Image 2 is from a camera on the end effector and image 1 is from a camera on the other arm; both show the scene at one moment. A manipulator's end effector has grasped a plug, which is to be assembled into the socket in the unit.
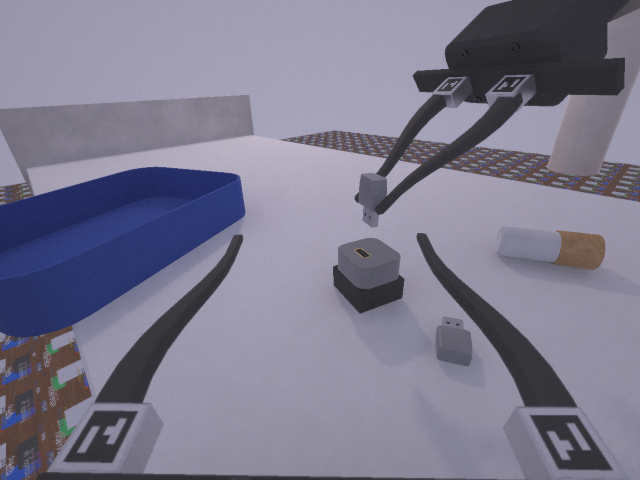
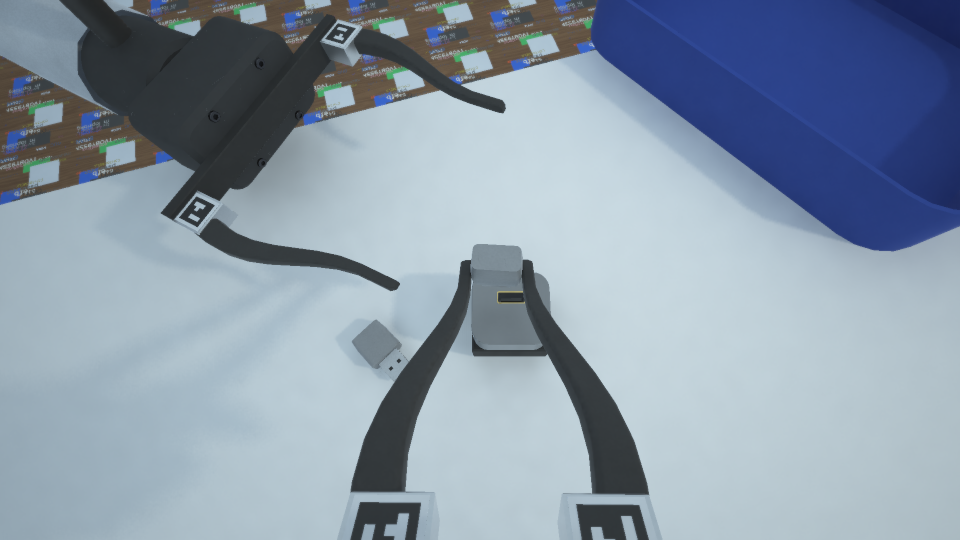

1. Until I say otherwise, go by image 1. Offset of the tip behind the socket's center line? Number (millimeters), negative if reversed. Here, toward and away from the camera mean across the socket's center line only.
-5.4
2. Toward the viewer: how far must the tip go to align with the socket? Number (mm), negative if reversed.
-5.4
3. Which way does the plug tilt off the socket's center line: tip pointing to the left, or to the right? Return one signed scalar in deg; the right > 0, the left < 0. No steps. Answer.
-1.4
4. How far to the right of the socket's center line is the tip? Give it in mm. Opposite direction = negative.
4.2
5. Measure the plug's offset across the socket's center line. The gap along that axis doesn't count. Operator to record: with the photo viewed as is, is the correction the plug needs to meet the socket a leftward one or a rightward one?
Leftward
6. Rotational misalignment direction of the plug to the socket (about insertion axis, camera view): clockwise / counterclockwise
clockwise
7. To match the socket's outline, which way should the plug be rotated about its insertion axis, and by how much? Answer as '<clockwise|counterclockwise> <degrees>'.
counterclockwise 3.9
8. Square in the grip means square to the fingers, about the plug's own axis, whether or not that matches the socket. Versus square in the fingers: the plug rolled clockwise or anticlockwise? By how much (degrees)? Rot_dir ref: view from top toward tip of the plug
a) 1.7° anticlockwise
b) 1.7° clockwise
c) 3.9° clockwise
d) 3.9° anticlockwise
c
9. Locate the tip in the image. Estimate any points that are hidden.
[370, 223]
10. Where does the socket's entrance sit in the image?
[362, 253]
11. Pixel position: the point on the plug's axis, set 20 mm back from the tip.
[372, 193]
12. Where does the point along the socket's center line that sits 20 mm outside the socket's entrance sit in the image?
[363, 226]
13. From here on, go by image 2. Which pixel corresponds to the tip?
[496, 281]
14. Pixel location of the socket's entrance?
[511, 297]
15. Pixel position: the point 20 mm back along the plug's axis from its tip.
[496, 266]
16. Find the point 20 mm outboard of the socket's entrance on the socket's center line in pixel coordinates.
[512, 284]
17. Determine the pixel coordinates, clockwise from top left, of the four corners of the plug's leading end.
[482, 275], [511, 277], [510, 288], [481, 286]
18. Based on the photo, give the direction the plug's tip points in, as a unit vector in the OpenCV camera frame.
[0.03, 0.31, 0.95]
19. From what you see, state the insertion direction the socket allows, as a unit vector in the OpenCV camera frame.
[0.03, 0.34, 0.94]
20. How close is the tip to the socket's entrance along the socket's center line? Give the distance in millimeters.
24.6 mm
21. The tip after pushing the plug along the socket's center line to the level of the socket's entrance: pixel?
[496, 298]
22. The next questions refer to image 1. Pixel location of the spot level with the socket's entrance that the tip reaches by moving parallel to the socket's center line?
[368, 257]
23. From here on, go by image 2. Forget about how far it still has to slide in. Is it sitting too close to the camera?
Yes
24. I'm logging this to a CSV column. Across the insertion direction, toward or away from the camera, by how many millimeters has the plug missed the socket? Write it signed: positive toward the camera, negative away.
0.8
